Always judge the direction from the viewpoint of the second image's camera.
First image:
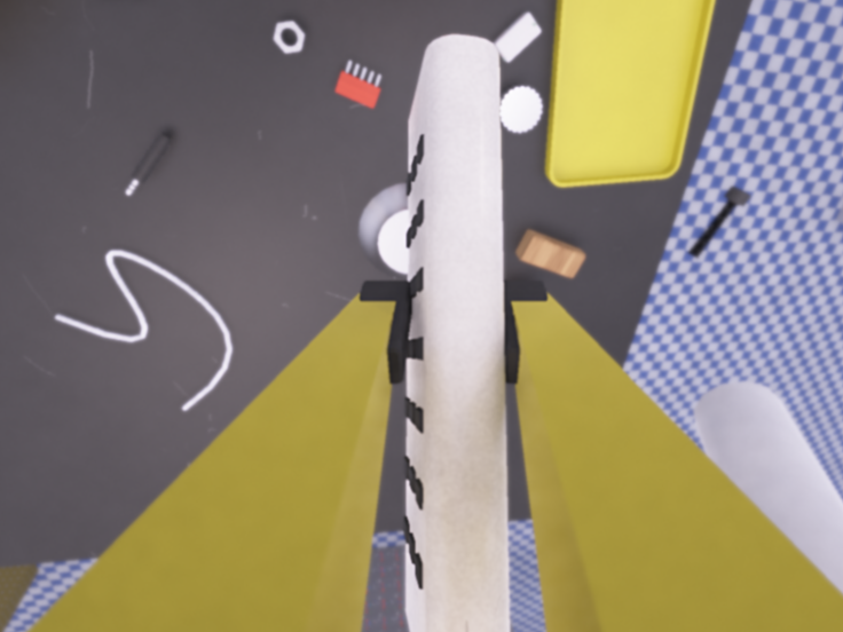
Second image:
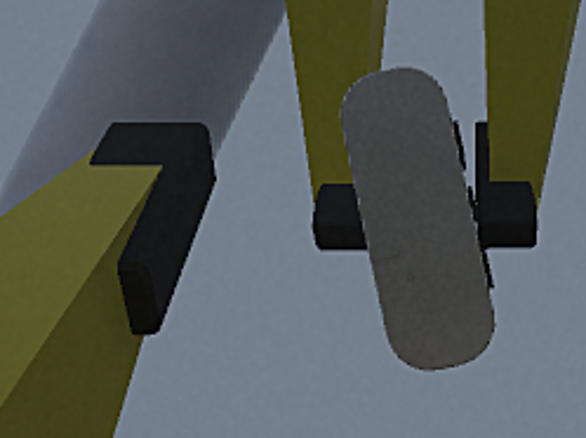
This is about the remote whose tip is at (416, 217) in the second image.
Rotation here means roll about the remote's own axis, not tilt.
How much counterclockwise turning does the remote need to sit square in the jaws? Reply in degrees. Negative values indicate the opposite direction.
-12
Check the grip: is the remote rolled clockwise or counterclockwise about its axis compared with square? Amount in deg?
12 degrees counterclockwise
